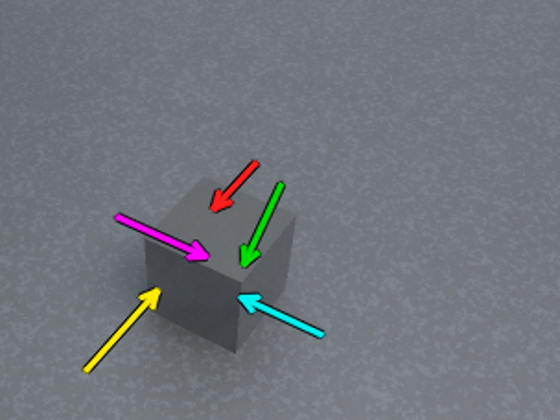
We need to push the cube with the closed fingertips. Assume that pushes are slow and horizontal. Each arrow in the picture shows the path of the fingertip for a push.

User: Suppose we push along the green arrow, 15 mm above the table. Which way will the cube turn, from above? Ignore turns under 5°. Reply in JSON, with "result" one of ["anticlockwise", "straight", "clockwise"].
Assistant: {"result": "clockwise"}
